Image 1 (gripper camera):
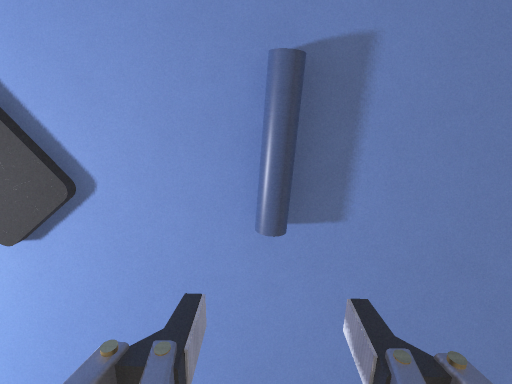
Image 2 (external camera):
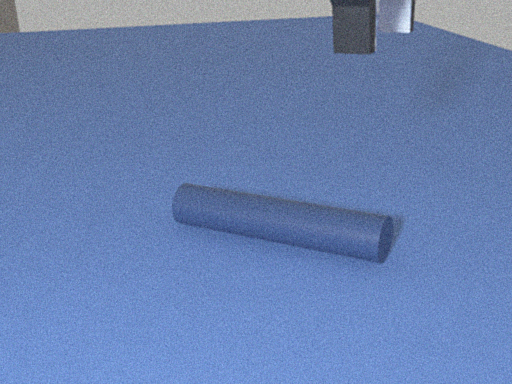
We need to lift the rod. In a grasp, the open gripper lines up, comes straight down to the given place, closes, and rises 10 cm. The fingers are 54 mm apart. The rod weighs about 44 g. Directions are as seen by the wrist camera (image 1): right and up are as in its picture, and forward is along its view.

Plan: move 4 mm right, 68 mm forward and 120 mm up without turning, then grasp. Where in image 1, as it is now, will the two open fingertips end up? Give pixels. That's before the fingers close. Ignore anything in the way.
(231, 75) and (316, 77)

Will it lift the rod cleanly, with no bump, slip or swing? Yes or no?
Yes

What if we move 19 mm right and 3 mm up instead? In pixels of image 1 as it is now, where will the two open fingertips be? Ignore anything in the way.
(254, 302) and (393, 307)
